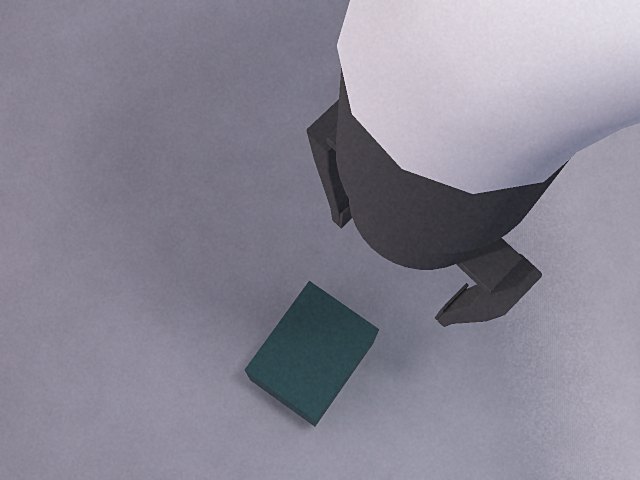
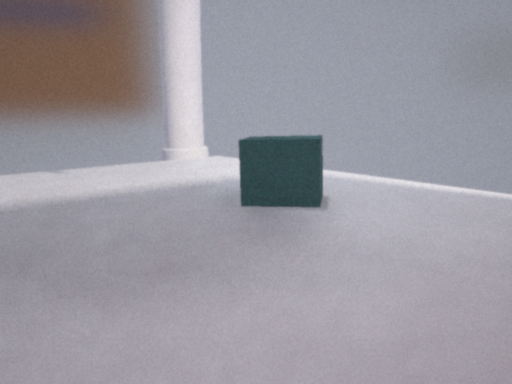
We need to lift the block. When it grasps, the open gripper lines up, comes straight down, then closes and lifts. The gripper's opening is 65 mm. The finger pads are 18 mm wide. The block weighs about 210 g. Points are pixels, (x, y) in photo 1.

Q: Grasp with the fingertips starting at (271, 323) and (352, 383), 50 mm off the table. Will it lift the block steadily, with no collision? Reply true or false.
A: true
